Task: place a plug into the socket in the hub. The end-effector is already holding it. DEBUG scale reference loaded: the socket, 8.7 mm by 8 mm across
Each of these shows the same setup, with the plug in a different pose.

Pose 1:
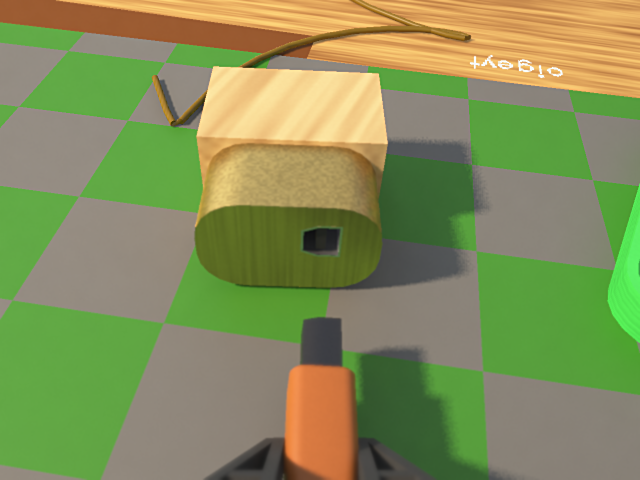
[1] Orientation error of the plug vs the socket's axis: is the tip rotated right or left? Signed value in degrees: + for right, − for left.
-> 0
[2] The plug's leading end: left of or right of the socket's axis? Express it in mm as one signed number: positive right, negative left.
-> 0
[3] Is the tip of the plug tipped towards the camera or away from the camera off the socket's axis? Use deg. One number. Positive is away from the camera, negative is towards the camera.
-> 0
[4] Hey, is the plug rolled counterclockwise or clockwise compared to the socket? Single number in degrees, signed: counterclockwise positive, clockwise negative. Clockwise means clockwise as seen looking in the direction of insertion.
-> -3
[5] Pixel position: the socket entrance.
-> (321, 241)

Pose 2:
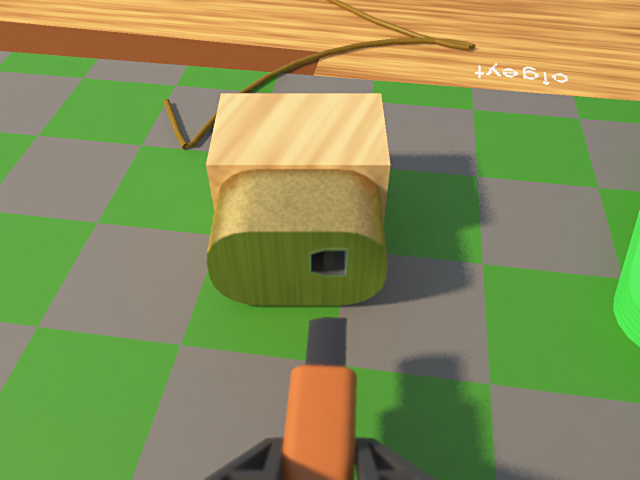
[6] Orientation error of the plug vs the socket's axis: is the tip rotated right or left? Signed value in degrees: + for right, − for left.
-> 4
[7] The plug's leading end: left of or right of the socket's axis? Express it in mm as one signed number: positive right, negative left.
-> 0
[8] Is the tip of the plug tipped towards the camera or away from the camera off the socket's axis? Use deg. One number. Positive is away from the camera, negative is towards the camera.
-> 0
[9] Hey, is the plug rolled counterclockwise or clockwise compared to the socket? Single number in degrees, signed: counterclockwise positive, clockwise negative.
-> 2
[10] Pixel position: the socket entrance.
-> (328, 262)

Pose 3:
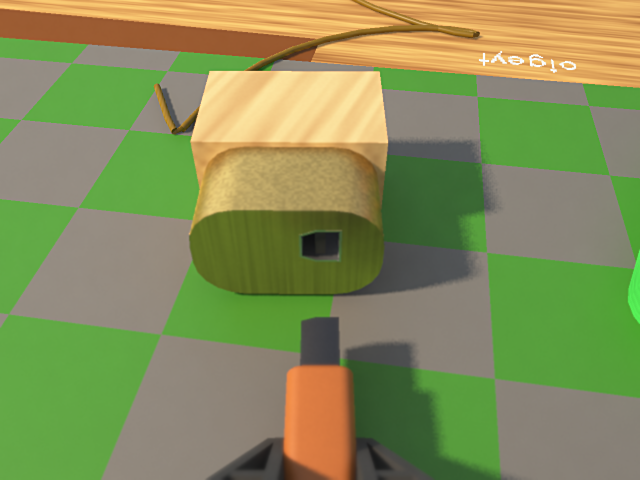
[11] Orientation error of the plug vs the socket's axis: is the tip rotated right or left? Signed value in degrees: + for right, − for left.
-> -1
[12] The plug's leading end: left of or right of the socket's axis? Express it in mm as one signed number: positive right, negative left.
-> 0
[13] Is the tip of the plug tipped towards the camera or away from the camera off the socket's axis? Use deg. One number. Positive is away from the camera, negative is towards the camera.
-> -1
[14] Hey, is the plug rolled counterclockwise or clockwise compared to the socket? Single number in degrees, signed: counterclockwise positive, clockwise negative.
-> 0
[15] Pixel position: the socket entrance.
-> (320, 246)

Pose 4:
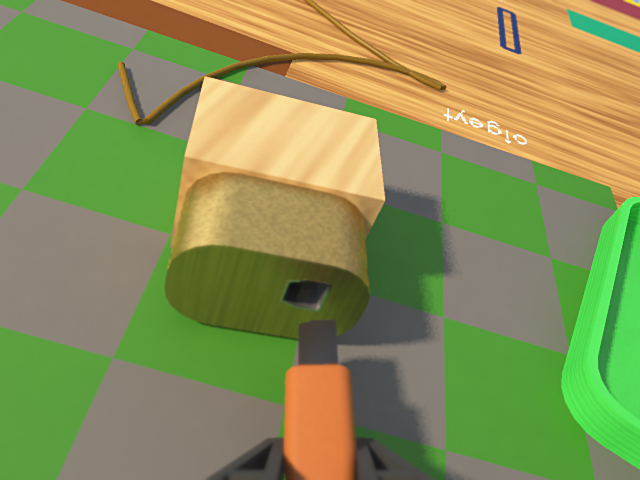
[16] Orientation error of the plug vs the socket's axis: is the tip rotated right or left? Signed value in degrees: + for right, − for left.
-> -1
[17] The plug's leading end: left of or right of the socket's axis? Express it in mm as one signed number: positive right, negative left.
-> 3
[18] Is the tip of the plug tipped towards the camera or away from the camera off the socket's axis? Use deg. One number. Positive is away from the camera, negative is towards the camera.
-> 4
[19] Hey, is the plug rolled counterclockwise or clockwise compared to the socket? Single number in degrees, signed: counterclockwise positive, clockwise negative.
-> 16
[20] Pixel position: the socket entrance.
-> (304, 294)

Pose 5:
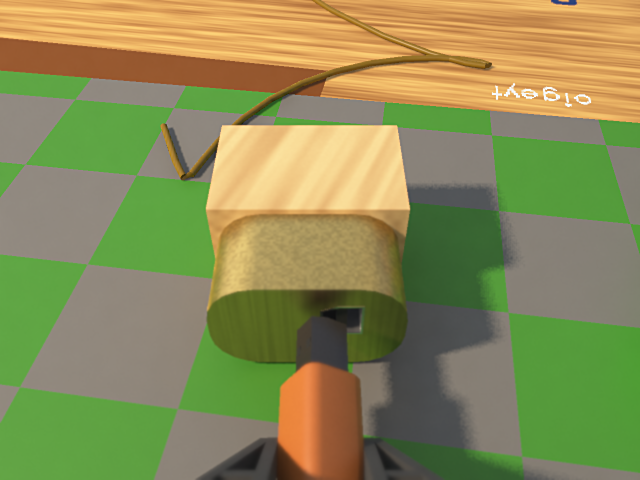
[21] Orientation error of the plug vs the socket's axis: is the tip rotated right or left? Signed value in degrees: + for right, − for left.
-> 0
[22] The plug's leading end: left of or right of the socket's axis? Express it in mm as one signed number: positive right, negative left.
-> -4
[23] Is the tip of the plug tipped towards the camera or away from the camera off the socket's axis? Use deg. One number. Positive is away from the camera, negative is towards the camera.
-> 0
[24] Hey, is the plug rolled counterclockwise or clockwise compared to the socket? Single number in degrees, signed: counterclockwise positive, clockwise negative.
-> -32
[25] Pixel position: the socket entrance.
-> (341, 320)

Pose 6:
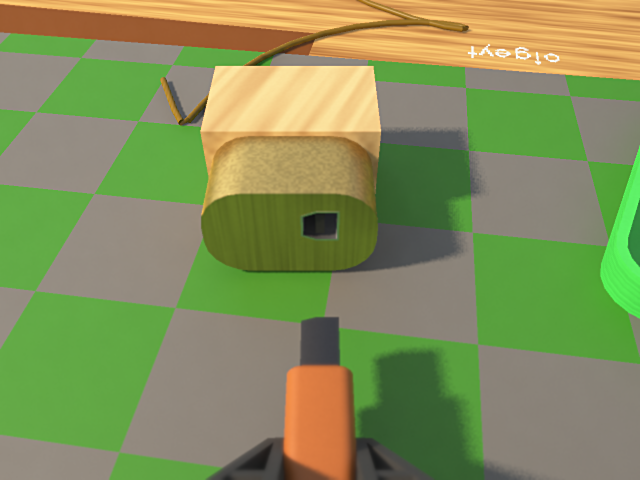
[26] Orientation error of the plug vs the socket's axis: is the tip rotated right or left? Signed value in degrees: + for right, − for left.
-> 0
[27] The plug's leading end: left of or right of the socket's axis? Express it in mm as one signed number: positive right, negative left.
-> 0
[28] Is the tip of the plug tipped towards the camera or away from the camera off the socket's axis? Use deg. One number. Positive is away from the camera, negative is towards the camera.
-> 0
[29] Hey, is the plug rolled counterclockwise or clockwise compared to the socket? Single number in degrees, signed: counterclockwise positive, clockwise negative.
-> 0
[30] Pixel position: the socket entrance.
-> (319, 226)

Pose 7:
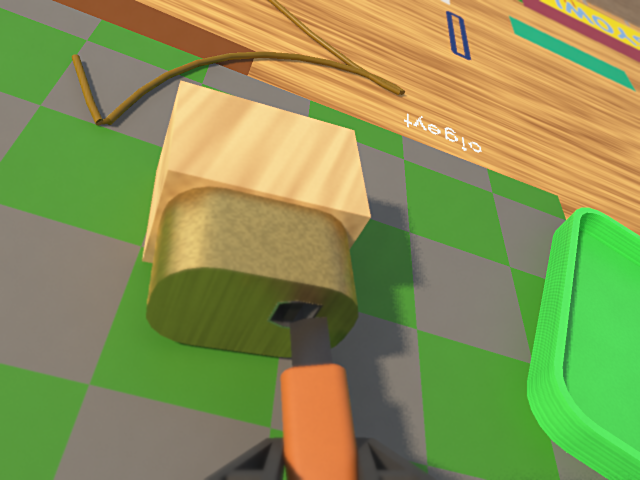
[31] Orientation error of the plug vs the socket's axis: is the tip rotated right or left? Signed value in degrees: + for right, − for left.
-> -1
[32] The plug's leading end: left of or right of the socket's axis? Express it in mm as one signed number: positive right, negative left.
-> 3
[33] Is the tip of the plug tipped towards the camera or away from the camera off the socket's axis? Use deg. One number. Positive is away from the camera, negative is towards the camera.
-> 3
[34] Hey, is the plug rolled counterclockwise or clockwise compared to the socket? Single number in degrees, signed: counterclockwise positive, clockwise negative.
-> 22
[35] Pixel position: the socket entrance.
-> (293, 314)
